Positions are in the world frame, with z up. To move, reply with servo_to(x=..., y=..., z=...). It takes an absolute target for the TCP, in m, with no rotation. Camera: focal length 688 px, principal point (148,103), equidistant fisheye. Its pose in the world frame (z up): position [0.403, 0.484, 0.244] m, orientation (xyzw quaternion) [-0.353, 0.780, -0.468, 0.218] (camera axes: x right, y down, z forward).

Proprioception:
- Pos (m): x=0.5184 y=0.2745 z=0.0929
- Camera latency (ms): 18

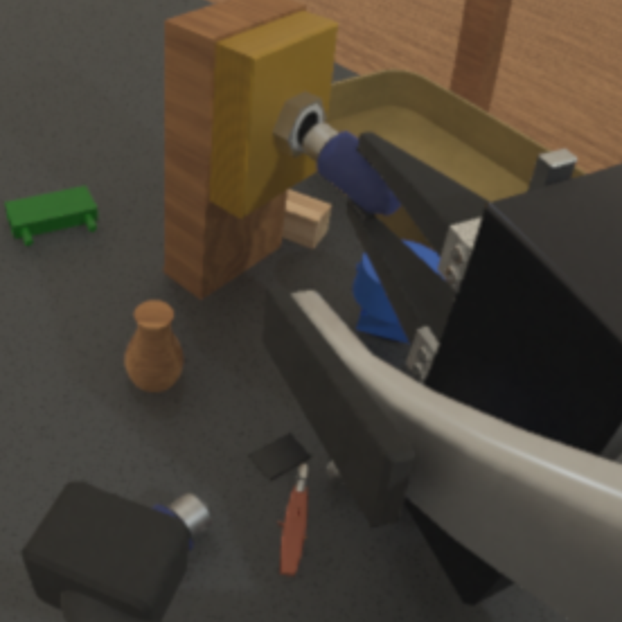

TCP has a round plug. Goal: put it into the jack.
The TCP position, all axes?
x=0.5184 y=0.2745 z=0.0929
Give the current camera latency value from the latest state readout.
18 ms
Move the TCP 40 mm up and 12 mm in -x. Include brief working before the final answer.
Now at x=0.5184 y=0.2745 z=0.0929
Move by x=-0.0120 y=0.0000 z=0.0400
x: 0.5184 - 0.0120 = 0.5064
y: 0.2745 + 0.0000 = 0.2745
z: 0.0929 + 0.0400 = 0.1329
So: servo_to(x=0.5064, y=0.2745, z=0.1329)
